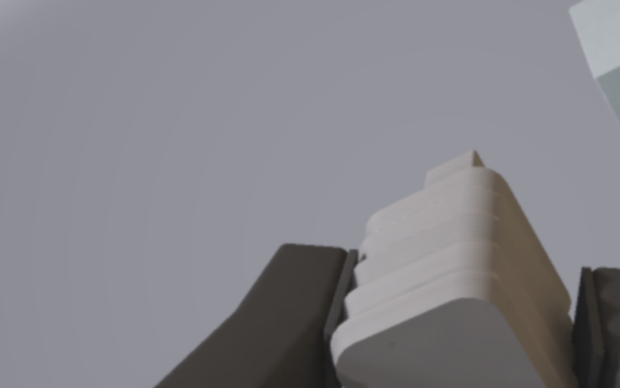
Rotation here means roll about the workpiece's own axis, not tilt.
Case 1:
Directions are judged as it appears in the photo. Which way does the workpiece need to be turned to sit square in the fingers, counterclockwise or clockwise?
Clockwise
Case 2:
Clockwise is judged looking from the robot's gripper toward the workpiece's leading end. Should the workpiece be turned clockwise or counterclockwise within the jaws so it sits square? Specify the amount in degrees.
32 degrees clockwise
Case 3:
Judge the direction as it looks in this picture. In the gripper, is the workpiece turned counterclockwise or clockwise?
Counterclockwise
